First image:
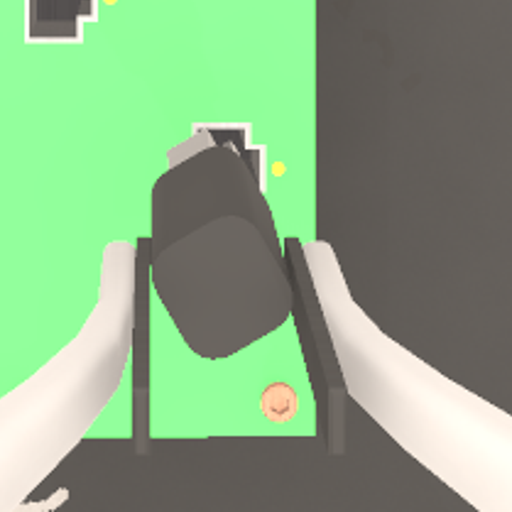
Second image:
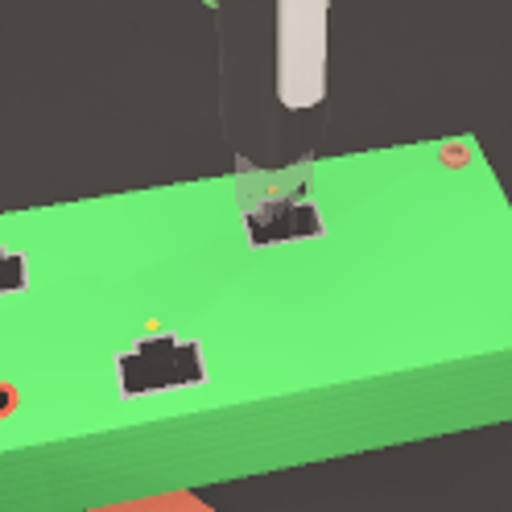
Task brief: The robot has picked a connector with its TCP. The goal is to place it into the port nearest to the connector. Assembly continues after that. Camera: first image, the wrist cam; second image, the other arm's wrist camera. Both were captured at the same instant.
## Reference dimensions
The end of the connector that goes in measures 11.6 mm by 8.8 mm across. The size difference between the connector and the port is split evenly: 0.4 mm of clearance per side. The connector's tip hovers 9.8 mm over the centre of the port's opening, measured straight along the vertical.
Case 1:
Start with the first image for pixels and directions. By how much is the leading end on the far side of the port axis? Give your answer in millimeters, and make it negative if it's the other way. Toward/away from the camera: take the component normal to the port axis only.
-2.7
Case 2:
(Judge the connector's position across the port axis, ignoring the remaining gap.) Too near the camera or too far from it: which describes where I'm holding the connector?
Too near the camera.
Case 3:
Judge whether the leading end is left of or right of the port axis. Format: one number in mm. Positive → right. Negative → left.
-2.3
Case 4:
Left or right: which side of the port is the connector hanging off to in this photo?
left
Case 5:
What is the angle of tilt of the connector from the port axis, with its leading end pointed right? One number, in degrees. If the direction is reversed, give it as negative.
+0.9
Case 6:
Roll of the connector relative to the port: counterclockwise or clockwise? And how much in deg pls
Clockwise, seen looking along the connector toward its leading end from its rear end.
Counterclockwise, 30.1°
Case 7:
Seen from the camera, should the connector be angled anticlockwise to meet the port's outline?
No
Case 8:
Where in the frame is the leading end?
(206, 173)
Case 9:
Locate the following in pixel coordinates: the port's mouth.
(221, 168)
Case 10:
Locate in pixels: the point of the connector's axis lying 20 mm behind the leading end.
(212, 218)
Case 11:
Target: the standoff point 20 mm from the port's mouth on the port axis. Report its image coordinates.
(230, 210)
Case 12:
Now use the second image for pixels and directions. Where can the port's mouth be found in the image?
(283, 224)
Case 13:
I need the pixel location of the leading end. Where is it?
(274, 199)
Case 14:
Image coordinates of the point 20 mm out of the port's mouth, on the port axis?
(283, 143)
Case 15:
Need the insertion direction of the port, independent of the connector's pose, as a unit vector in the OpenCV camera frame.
[0.01, 0.71, 0.71]
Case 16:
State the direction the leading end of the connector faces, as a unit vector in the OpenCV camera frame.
[0.00, 0.70, 0.72]
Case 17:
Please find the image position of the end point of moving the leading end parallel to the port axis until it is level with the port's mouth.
(275, 237)
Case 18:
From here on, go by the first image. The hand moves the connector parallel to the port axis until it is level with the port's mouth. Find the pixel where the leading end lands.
(203, 154)
